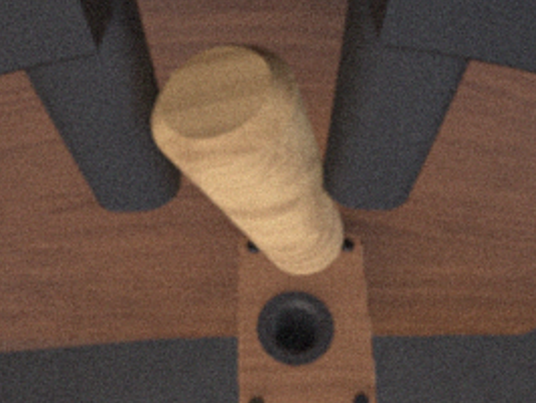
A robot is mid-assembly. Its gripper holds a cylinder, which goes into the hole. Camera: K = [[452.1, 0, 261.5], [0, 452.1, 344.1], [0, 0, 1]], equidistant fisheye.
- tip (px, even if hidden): (304,238)
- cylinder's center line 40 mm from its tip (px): (243,136)
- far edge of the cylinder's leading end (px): (307,211)
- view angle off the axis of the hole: 18.9 degrees
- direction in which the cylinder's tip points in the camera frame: [0.26, 0.07, 0.96]
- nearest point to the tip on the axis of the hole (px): (313,222)
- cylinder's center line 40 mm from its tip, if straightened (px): (326,78)
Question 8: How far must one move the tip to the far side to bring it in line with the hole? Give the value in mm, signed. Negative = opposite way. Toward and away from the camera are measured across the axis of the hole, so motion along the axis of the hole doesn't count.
4.1
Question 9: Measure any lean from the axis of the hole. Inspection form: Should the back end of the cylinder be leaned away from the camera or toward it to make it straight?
The back end should be leaned 14.3° away from the camera.
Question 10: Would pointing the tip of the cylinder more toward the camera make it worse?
No
